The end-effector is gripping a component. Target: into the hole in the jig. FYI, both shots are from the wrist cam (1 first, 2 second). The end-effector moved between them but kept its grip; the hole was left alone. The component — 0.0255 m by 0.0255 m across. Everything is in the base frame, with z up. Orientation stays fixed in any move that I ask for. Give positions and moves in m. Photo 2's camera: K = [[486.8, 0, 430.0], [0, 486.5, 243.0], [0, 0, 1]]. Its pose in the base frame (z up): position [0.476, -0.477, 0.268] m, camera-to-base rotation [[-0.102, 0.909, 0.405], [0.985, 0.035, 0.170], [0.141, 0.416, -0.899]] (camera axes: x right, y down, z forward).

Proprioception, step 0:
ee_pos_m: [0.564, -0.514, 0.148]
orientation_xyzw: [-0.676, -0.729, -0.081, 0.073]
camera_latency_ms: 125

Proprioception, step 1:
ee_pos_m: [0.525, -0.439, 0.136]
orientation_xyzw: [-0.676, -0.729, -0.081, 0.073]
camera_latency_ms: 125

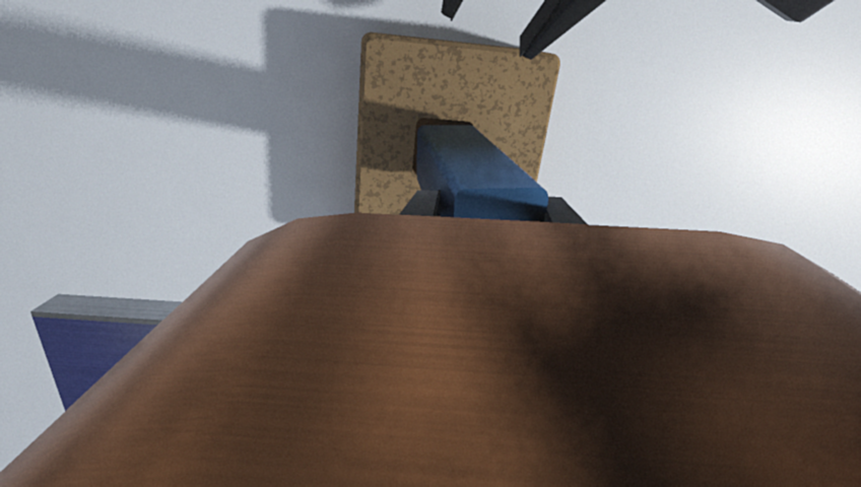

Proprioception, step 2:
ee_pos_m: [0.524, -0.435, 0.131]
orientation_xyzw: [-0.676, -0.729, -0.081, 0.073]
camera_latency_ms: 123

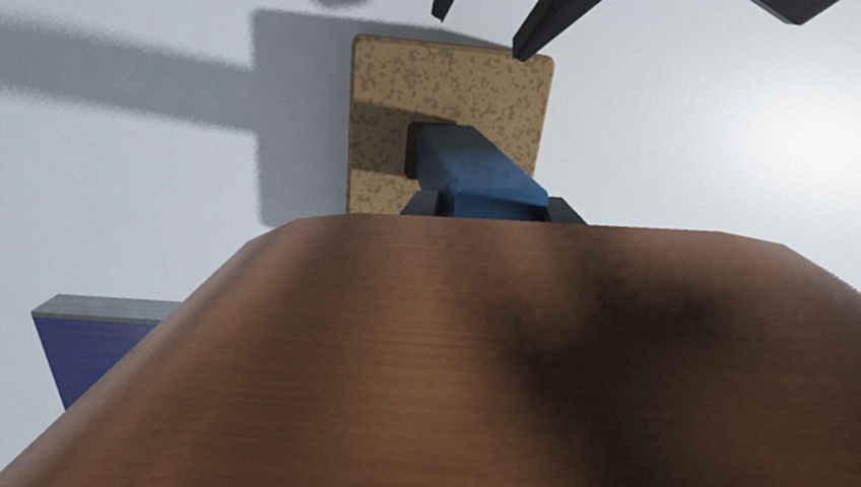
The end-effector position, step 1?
[0.525, -0.439, 0.136]
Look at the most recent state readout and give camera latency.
123 ms
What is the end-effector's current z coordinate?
0.131
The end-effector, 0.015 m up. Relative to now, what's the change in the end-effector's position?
[0.000, 0.000, 0.015]
